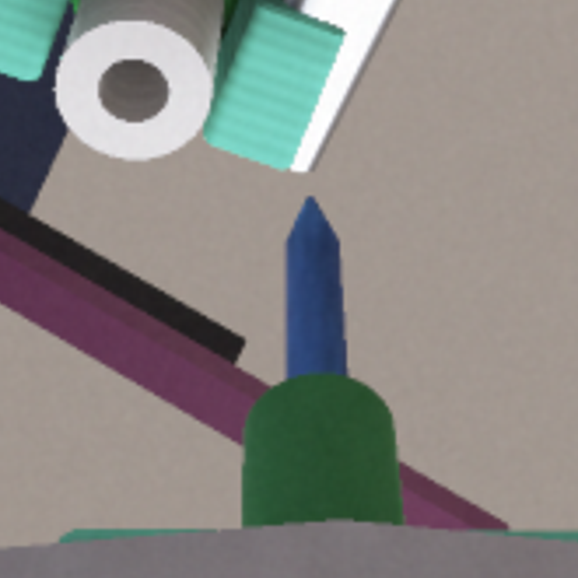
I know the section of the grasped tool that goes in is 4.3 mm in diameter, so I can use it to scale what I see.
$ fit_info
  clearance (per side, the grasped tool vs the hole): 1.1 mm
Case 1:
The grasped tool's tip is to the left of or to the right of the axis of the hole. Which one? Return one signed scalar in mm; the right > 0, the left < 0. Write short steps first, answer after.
Leading end at [310, 198], hole at [133, 90]
Gap along the axis ≈ 16.4 mm
Pushed straight in, it lands at [312, 94]
Its miss has a component of 178.5 px to the right
Scale that way ≈ 11.04 px/mm
Offset = 178.5 / 11.04 = 16.2 mm
=> 16.2
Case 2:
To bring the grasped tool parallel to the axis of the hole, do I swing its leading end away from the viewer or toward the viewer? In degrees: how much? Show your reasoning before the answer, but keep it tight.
If it were straight, the grasped tool would be seen about 34° from end-on
It's seen about 34° from end-on
Its tail end leans 34 - 34 = 0°
=> 0°
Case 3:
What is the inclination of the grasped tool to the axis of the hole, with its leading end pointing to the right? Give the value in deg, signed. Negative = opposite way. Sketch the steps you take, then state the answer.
Leading end at [310, 198]
30 mm back along its center line: [320, 475]
If it were straight, that would be at [304, 474]
The difference has a component of 16.6 px to the right
At about 15.83 px/mm, that's 16.6 / 15.83 = 1.0 mm
Its tail end leans asin(1.0 / 30) = 2° that way, so its leading end points to the left
=> -2
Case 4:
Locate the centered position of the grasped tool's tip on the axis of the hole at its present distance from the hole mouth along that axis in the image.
[109, 195]
